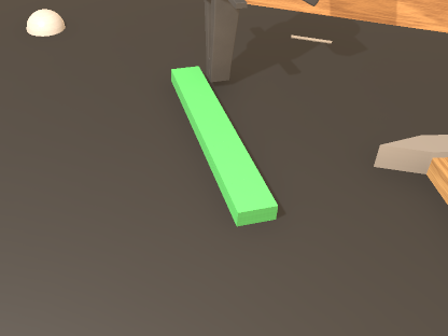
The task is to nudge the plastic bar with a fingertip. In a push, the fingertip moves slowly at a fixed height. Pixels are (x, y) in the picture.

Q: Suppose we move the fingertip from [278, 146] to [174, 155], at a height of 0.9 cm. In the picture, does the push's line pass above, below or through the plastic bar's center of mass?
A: Below it

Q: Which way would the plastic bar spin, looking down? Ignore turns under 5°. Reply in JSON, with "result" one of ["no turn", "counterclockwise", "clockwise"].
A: {"result": "clockwise"}
